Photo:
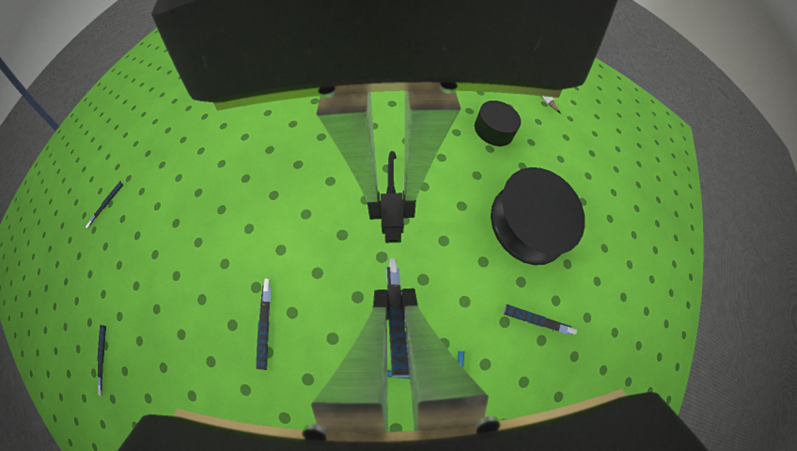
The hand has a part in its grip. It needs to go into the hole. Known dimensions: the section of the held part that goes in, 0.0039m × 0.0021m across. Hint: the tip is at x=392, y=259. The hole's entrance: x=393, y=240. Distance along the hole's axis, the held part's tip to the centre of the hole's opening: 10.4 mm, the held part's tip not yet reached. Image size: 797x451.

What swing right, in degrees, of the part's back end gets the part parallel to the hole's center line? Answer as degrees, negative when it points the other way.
-1
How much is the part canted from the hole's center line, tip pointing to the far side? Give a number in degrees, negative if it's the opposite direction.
17
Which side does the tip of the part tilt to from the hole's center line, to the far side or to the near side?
far side
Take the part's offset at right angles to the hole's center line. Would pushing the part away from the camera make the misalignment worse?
No
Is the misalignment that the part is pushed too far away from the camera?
No
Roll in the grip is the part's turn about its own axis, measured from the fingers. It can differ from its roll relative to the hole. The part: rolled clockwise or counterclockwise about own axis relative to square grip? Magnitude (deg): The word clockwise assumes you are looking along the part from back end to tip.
Can't tell exactly from this view: probably between 35° clockwise and 19° counterclockwise. A closer look or another angle would help.
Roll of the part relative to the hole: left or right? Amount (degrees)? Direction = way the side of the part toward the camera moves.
Can't tell exactly from this view: probably between 17° left and 37° right. I'd look again from closer, or from another side.
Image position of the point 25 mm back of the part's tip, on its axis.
x=395, y=308
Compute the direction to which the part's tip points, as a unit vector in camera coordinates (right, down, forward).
[-0.07, -0.74, 0.67]
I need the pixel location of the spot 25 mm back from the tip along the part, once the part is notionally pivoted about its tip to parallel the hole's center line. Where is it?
x=394, y=314
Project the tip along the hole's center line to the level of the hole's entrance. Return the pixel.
x=391, y=238
